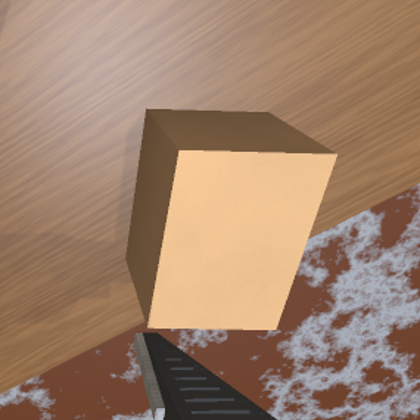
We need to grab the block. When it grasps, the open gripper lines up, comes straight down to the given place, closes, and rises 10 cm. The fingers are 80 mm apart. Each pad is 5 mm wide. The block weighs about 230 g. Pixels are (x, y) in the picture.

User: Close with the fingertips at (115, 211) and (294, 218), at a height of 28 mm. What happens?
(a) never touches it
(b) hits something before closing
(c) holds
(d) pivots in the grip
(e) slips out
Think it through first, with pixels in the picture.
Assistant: Way in: clear.
The fingers overlap it by 32 mm from their tips.
Width at the pads: 55 mm
Once gripped, the pads press on it head-on.
Weight: about 230 g
Center of mass: (209, 217), 2 mm horizontally from the middle of where it's gripped
The pads can hold that.
Answer: c
